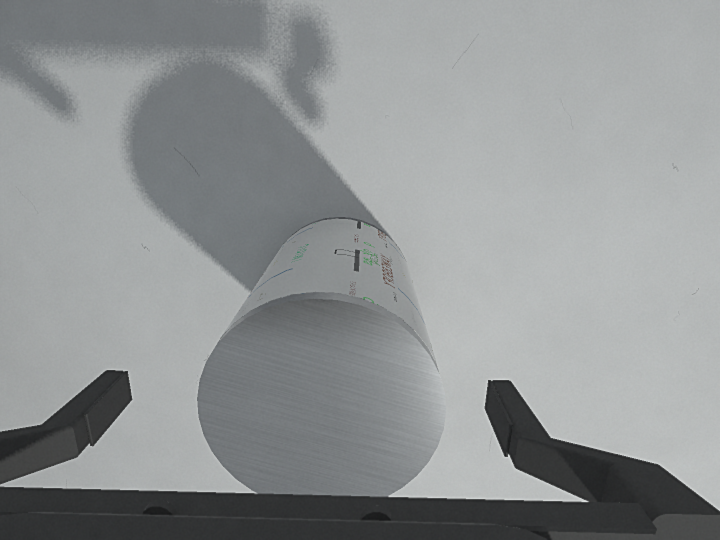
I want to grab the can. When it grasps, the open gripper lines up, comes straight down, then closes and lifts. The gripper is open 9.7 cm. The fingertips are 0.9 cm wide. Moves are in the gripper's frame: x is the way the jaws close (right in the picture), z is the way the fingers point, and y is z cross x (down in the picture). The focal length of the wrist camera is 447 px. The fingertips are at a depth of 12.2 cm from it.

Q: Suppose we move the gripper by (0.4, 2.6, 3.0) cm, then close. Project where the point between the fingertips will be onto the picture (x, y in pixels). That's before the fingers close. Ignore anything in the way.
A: (329, 404)

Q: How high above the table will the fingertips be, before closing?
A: 8.7 cm

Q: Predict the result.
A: It's held firmly, and lifts cleanly.
